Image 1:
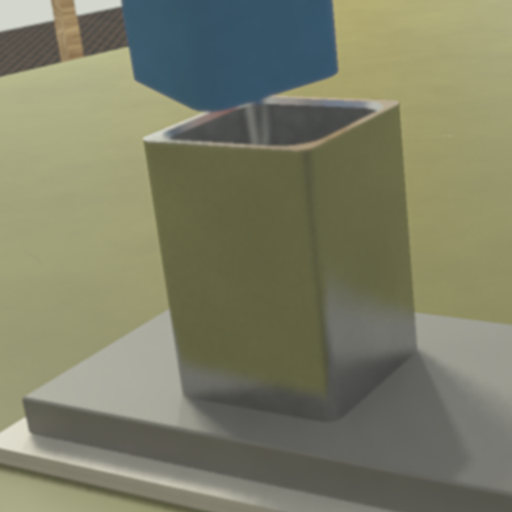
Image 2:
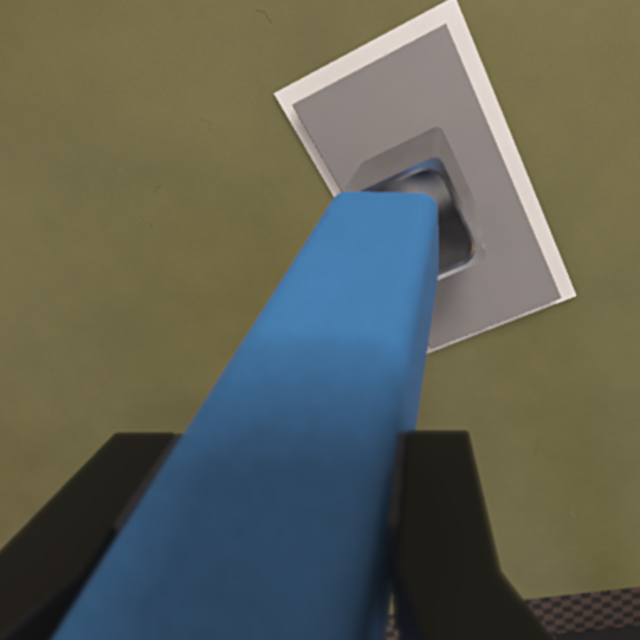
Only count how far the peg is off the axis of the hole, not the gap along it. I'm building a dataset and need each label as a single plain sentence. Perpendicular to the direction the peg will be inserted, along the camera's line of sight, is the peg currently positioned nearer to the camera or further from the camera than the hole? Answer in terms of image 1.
It is positioned nearer to the camera.

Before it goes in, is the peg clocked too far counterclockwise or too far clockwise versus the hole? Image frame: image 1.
clockwise

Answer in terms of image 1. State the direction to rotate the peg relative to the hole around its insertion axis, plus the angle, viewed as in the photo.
counterclockwise, 25°

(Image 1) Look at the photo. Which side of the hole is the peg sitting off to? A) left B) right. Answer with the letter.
A

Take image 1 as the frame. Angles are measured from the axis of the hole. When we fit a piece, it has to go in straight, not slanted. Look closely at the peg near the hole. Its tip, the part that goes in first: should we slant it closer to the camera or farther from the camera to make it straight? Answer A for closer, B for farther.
A
